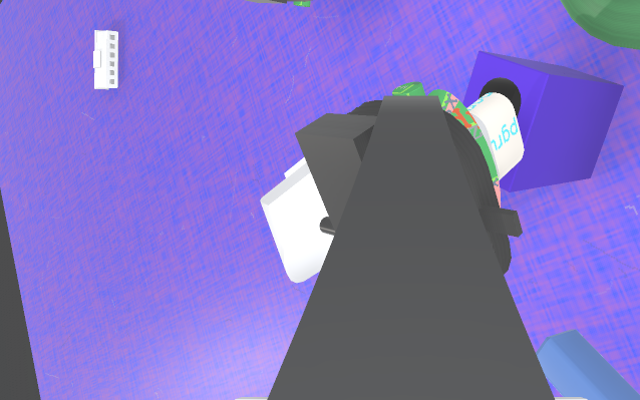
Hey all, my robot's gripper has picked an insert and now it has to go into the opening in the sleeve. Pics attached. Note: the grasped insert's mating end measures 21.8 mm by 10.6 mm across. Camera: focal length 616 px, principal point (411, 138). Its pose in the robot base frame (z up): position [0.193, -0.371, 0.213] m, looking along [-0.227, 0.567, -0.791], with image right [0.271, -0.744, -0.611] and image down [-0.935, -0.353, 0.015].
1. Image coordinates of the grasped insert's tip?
(503, 127)

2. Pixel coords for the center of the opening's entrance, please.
(493, 120)

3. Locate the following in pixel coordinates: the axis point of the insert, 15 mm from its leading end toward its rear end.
(471, 154)

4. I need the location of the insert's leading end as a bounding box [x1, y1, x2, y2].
[483, 93, 523, 159]

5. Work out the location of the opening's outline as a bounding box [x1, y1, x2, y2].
[467, 77, 520, 162]

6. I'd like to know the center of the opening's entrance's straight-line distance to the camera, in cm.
17.7 cm

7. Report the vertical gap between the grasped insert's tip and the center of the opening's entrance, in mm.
5.0 mm

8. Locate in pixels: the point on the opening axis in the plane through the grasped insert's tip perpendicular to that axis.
(484, 120)

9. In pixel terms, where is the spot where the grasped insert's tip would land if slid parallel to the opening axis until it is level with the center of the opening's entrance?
(512, 127)

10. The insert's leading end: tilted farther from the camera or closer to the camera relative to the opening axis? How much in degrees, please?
Closer, 8°

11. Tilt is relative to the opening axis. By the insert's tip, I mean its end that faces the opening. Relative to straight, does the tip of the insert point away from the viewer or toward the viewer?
toward

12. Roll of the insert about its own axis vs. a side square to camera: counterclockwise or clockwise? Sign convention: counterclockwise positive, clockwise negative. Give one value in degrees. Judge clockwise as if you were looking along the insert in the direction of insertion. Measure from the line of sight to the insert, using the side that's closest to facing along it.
-35

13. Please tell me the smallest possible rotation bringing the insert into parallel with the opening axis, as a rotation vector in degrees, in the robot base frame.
[-2, 29, 0]

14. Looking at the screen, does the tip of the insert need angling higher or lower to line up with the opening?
Lower

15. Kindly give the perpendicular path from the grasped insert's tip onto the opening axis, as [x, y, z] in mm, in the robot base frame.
[-0.3, 6.4, 0.0]

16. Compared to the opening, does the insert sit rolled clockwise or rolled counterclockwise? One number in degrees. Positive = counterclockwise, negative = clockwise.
19

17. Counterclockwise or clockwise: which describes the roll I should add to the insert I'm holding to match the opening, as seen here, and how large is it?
Clockwise, 19°.

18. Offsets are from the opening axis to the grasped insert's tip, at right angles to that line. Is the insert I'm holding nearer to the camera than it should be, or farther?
It's nearer than it should be.

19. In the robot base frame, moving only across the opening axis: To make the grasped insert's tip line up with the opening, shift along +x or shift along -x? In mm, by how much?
-x, 0.3 mm

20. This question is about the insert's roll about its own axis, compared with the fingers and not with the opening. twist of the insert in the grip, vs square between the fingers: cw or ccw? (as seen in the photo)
ccw
